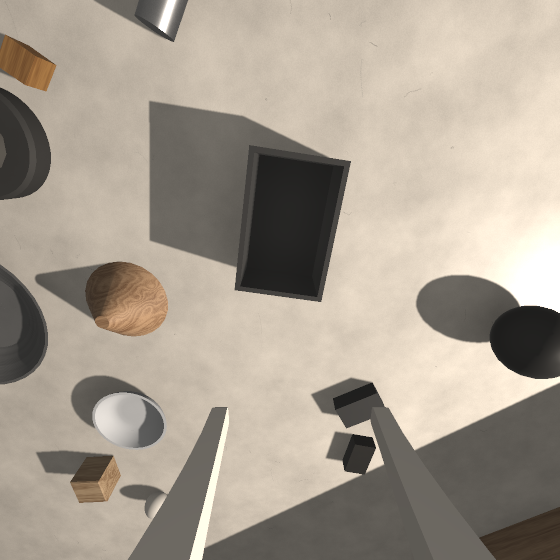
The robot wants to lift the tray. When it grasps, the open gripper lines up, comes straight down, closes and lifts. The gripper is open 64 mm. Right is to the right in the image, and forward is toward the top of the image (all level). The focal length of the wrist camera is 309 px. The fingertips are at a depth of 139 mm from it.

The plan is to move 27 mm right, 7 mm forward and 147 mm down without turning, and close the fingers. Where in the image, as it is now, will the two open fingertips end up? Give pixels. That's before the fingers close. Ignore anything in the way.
[285, 282] and [358, 282]

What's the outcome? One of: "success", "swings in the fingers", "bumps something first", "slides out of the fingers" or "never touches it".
bumps something first

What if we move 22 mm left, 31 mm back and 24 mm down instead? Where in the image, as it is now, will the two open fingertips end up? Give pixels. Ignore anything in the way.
[200, 424] and [314, 424]

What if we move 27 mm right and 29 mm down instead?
[287, 374] and [407, 373]
